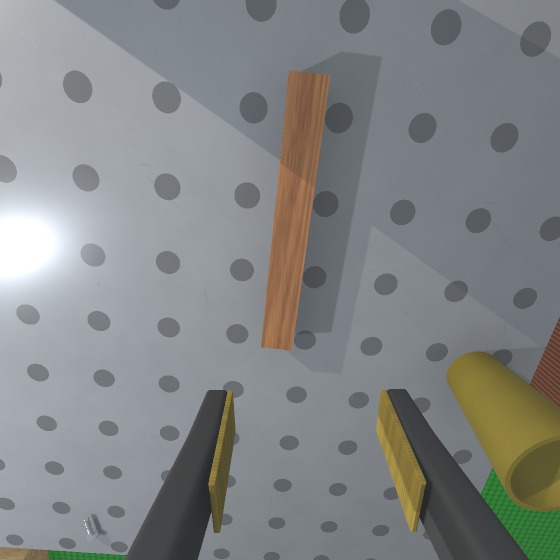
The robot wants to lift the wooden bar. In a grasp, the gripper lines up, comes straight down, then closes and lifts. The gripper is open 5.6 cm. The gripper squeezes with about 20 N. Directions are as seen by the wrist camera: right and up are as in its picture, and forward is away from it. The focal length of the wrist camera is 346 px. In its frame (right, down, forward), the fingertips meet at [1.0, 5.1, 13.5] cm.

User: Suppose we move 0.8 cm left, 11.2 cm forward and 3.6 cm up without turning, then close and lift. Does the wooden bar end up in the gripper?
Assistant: No

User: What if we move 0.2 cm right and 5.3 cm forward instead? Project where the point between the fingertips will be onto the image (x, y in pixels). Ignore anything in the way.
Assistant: [301, 373]

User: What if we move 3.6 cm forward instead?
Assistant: [300, 383]

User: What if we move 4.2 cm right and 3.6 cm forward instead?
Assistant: [385, 383]

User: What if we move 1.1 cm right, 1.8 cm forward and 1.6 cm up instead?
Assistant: [328, 359]

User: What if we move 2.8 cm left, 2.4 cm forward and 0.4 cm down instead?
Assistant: [241, 399]

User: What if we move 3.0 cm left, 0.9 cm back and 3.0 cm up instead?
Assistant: [226, 336]

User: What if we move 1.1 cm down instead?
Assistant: [306, 439]

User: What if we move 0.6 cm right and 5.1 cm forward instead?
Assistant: [310, 374]
